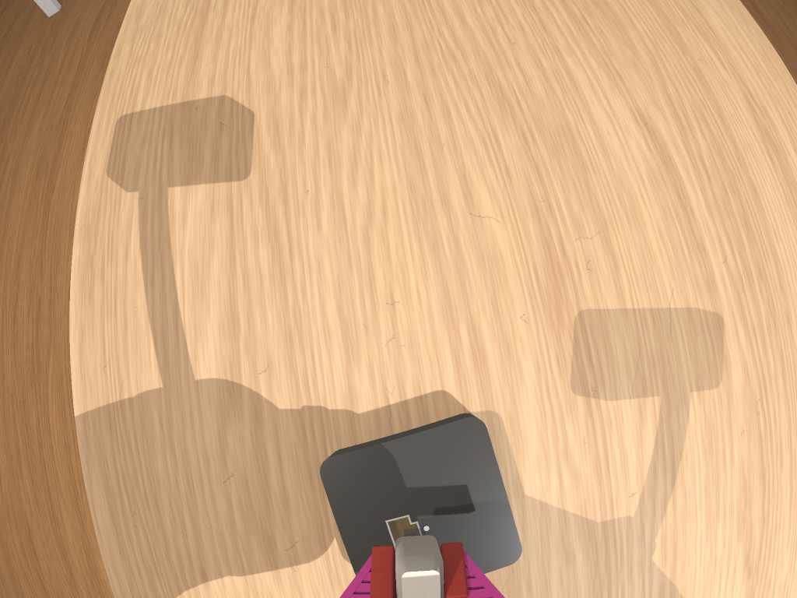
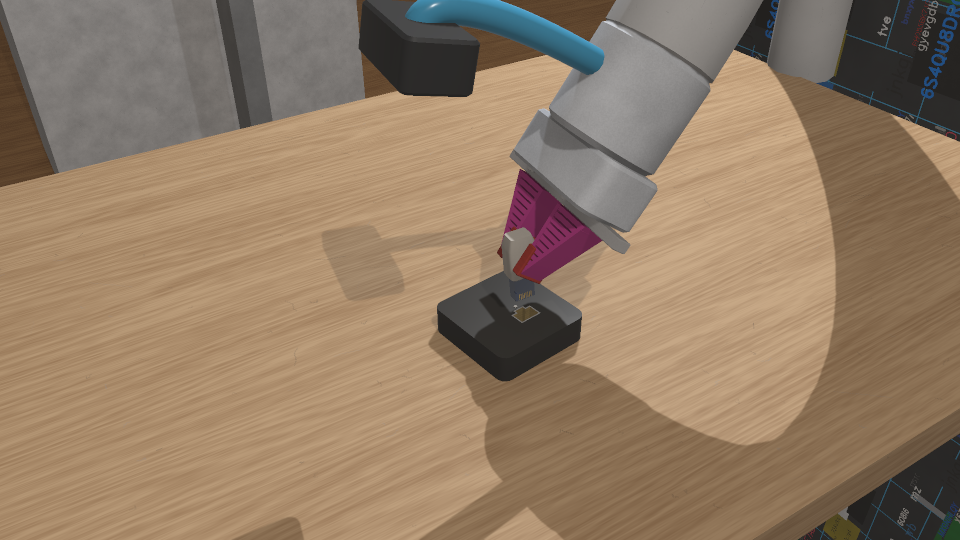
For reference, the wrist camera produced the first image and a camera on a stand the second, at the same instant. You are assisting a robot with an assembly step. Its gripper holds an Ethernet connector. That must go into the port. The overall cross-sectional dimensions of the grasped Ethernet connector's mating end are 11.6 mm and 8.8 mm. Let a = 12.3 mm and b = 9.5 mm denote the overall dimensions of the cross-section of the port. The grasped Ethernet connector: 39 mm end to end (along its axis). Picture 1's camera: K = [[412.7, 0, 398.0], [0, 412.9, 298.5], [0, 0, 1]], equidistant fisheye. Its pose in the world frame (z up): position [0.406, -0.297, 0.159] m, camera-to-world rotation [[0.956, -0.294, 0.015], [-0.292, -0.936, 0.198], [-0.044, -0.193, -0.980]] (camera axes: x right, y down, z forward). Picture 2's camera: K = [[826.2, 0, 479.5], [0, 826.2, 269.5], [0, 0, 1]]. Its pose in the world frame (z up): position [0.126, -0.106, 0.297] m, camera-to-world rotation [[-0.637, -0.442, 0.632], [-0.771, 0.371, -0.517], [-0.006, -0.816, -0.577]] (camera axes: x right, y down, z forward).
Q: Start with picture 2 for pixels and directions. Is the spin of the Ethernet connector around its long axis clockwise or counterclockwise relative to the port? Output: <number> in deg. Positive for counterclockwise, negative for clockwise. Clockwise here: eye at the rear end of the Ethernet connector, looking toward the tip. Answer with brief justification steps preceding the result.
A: Across its tip, its midline runs from [513, 298] to [532, 292]
Matched to the port, that would run from [514, 300] to [530, 290]
So it's rolled about 14° clockwise
Answer: -14
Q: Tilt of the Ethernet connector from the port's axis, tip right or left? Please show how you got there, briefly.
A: Tip at [522, 295]
30 mm back along its center line: [519, 249]
If it were straight, that would be at [524, 249]
The difference has a component of 5.0 px left
At about 1.91 px/mm, that's 5.0 / 1.91 = 2.6 mm
Its rear end leans asin(2.6 / 30) = 5° that way, so its tip points right
Answer: Right
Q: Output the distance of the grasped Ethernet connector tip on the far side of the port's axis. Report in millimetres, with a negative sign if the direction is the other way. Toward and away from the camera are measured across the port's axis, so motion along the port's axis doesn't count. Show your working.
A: Picture 2: tip at [522, 295], port at [526, 314]
Picture 1: tip at [414, 544], port at [402, 534]
Let g be the gap along the axis, d the offset away from picture 2's camera, and s the offset to the right in picture 2
s ≈ -2.1 mm
In picture 2 it looks 10.1 mm out along the axis: 0.78 g + 0.62 d = 10.1
In picture 1 it looks 4.2 mm across the axis (right is positive): 0.93 d - 0.36 s = 4.2
Solving: g = 10.0 mm, d = 3.7 mm
Answer: 3.7
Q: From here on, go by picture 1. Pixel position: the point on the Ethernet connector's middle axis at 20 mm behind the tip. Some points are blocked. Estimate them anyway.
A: [417, 565]
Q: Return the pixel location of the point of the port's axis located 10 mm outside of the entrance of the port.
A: [401, 544]
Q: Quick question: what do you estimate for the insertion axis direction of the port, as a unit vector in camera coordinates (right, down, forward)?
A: [0.04, 0.19, 0.98]
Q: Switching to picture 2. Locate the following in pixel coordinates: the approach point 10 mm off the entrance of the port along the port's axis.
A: [526, 299]
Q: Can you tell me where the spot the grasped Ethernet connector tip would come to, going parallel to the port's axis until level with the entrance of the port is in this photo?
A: [522, 309]
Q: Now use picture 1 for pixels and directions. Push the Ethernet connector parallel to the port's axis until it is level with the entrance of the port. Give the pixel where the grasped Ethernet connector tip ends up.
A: [414, 533]
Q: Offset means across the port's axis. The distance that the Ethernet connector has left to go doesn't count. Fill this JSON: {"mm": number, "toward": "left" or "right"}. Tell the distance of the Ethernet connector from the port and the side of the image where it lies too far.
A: {"mm": 4.2, "toward": "right"}
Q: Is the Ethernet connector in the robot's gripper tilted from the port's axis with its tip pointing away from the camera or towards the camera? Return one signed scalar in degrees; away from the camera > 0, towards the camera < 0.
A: 4
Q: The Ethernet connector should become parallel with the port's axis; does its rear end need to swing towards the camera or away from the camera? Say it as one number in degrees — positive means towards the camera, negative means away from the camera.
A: -4
